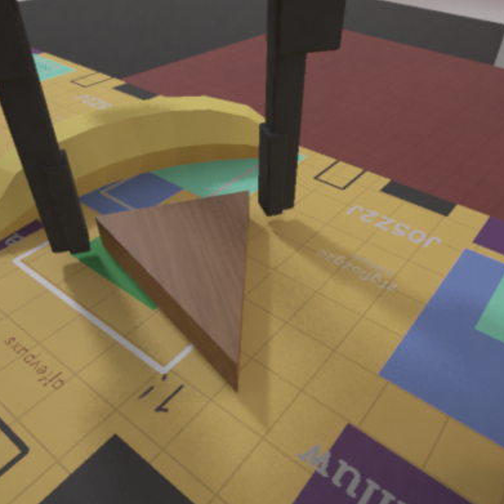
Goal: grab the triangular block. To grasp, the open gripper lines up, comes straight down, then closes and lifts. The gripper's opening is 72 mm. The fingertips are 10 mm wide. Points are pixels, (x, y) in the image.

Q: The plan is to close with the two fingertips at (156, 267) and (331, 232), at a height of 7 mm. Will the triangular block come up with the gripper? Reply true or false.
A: false
